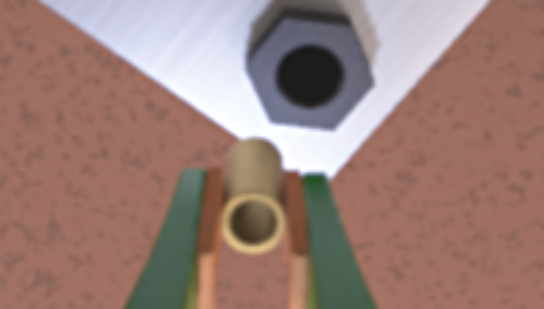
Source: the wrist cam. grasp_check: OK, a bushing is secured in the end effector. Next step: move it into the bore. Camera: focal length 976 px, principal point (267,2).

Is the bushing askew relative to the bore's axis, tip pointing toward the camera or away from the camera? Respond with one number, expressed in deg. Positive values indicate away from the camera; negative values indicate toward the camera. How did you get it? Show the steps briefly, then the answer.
Tip at (255,162)
10 mm back along its center line: (254,194)
If it were straight, that would be at (254,204)
The difference has a component of 10.1 px toward the camera
At about 7.48 px/mm, that's 10.1 / 7.48 = 1.4 mm
Its rear end leans asin(1.4 / 10) = 8° that way, so its tip points away from the camera
=> 8
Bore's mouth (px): (310,76)
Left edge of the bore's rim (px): (278,78)
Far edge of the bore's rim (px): (311,105)
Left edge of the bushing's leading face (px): (226,164)
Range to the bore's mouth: 15.0 cm
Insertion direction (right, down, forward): [0.00, -0.33, 0.94]
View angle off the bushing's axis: 21°
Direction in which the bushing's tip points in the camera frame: [0.00, -0.20, 0.98]
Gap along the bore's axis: 26.6 mm
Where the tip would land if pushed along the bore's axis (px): (257,77)
